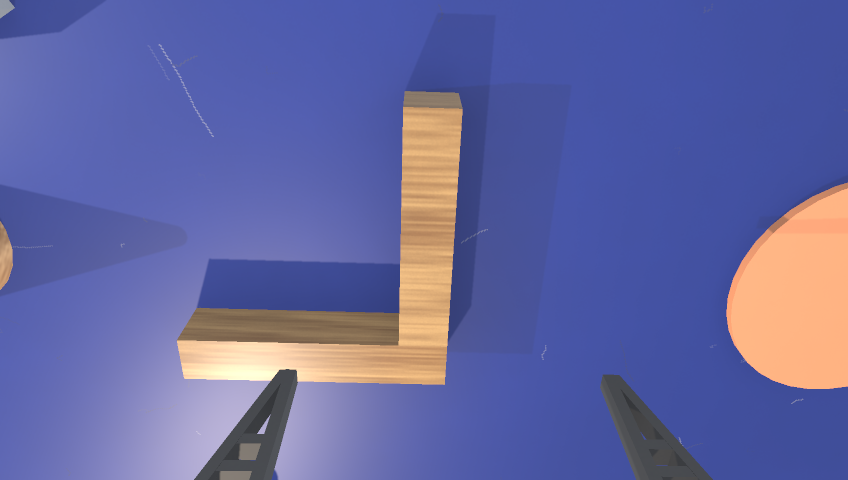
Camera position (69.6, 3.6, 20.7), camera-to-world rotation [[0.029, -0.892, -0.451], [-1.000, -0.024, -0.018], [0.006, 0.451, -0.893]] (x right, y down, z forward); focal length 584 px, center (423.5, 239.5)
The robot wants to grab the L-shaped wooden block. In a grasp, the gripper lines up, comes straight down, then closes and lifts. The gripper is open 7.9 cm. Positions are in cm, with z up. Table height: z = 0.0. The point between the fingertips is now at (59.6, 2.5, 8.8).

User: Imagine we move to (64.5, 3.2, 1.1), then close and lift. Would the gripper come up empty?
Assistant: No.

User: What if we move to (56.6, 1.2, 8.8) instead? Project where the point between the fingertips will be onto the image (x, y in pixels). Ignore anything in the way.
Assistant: (490, 460)

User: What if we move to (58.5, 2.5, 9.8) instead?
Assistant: (449, 438)

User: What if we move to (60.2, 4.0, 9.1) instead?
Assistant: (394, 365)

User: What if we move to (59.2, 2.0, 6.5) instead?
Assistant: (462, 335)

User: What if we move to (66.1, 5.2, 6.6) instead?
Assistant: (346, 101)

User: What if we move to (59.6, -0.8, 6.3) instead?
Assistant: (557, 323)

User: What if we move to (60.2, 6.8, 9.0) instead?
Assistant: (282, 360)

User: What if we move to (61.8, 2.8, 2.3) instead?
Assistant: (436, 200)
